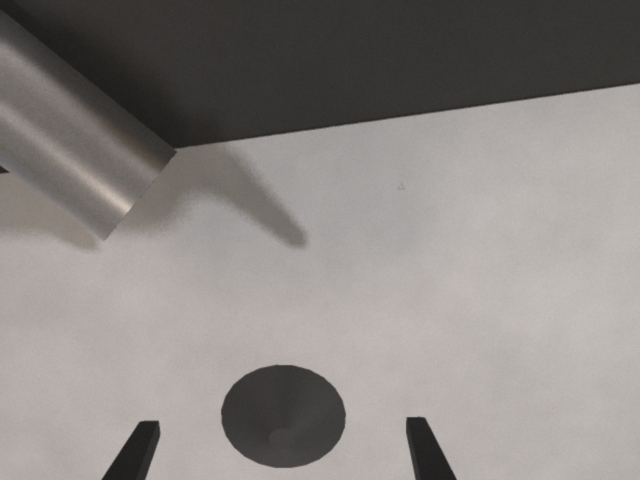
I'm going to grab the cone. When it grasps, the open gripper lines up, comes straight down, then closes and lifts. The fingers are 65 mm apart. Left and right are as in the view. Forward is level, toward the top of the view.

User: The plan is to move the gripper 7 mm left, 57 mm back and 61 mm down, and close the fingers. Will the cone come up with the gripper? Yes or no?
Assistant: No

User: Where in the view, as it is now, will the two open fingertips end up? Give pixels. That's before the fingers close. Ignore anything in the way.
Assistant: (191, 448) and (359, 445)

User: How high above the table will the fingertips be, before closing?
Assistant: 6 mm
